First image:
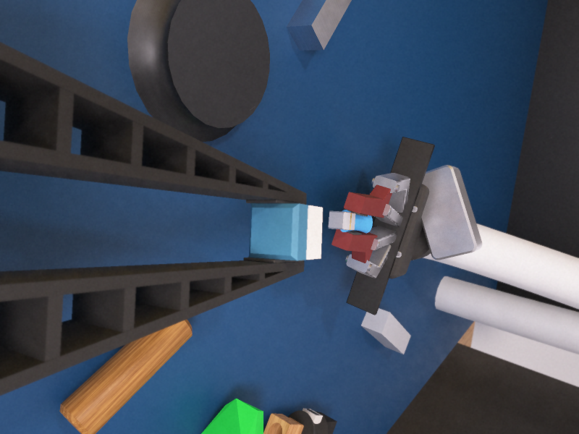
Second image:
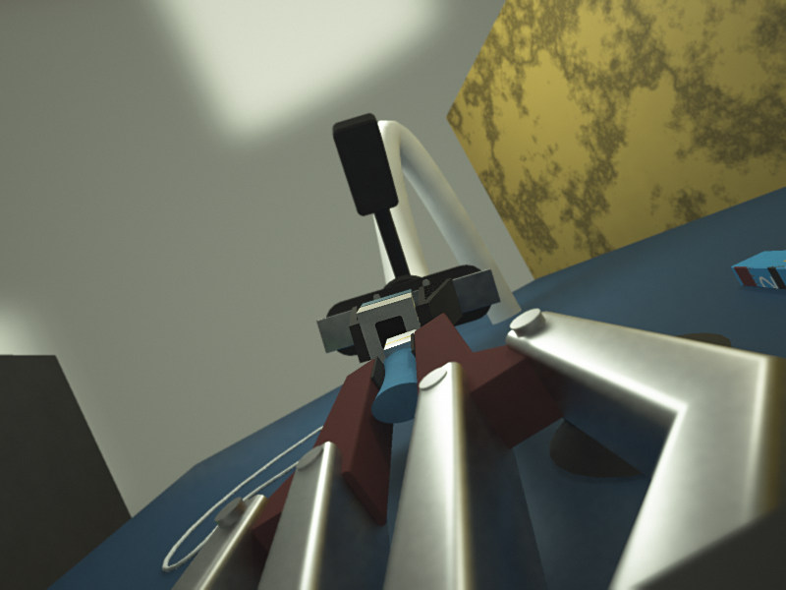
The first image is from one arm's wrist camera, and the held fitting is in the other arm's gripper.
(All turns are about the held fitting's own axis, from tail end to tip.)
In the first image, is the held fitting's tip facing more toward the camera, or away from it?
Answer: toward
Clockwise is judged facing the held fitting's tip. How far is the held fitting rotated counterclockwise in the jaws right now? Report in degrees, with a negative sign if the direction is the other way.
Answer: 14
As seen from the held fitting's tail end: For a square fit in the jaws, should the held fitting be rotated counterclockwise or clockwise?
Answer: counterclockwise
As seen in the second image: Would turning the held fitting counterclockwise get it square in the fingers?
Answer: yes
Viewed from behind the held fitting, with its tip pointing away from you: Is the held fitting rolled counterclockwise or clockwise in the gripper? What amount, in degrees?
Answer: clockwise, 14 degrees
